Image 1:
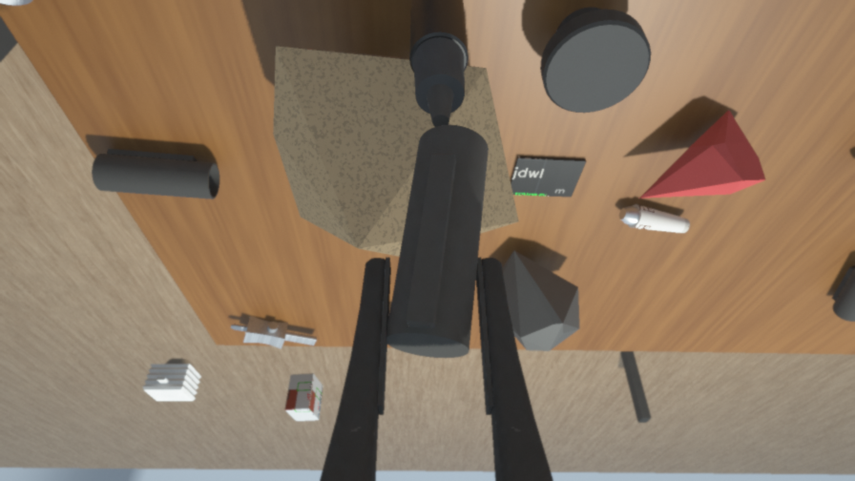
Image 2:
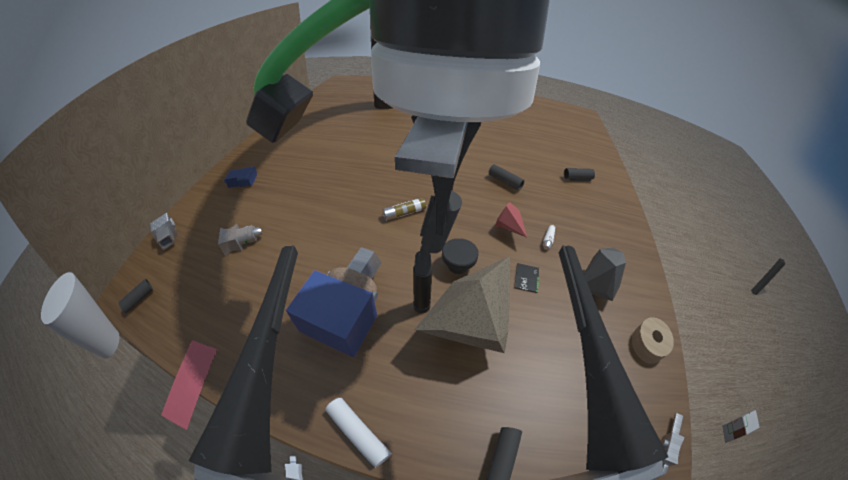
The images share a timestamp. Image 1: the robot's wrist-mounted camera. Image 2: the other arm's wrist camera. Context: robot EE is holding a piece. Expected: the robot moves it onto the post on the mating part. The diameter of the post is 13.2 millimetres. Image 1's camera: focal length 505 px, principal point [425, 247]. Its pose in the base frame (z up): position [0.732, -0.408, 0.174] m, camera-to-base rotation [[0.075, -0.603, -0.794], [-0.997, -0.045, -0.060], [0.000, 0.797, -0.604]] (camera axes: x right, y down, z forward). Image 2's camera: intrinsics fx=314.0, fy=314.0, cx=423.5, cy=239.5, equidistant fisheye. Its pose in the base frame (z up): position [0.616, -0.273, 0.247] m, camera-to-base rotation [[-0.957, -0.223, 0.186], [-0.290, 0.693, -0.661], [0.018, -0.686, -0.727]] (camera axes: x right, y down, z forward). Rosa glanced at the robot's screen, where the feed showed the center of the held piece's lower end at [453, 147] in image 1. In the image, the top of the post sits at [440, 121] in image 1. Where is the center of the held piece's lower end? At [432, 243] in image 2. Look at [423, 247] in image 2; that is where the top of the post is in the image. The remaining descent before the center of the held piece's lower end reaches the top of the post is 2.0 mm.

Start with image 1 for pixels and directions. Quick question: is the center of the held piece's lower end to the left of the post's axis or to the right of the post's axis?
right
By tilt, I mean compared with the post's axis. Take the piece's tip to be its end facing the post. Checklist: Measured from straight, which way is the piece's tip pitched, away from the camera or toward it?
The tip is pitched 11° toward the camera.
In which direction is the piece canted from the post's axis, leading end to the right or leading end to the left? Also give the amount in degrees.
8° right
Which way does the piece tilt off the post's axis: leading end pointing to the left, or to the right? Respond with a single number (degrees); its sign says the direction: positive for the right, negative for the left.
8
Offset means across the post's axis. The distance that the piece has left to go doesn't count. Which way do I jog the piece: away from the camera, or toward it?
toward
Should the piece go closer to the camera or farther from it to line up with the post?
Closer
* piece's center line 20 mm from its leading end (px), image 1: [443, 220]
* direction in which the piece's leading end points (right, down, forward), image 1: [0.13, -0.89, 0.44]
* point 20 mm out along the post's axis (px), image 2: [423, 227]
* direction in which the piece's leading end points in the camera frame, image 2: [-0.18, 0.54, 0.82]
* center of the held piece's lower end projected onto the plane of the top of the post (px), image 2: [432, 245]
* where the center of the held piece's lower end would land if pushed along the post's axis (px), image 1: [453, 141]
